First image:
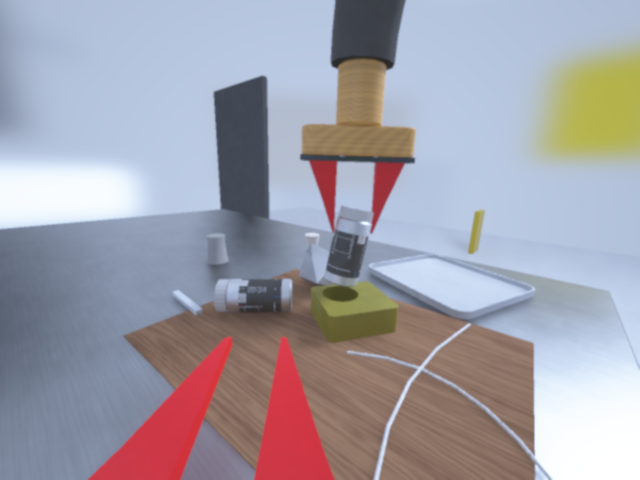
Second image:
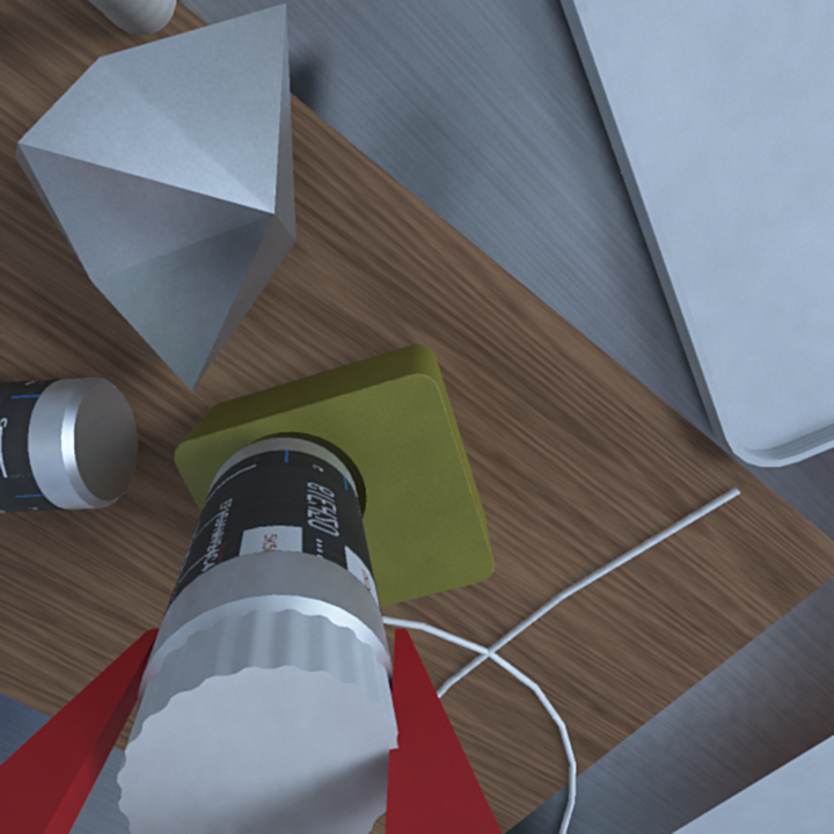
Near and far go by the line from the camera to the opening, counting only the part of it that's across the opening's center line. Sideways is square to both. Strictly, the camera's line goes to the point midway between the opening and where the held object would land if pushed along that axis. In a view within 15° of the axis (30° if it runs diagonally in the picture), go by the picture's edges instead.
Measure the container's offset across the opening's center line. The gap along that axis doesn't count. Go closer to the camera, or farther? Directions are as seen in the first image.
Closer.
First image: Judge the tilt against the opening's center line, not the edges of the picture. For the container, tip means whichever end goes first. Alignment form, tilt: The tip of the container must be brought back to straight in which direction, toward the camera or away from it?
The tip must be brought back 6° away from the camera.
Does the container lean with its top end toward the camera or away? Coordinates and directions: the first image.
away
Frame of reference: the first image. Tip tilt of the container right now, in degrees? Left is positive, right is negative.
+10°
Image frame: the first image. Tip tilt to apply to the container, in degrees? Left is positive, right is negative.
-10°
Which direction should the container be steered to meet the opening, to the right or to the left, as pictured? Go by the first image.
It should be steered to the right.
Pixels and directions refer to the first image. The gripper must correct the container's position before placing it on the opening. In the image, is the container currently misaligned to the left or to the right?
To the left
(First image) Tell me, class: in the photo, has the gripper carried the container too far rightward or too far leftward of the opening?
It has carried it too far leftward.
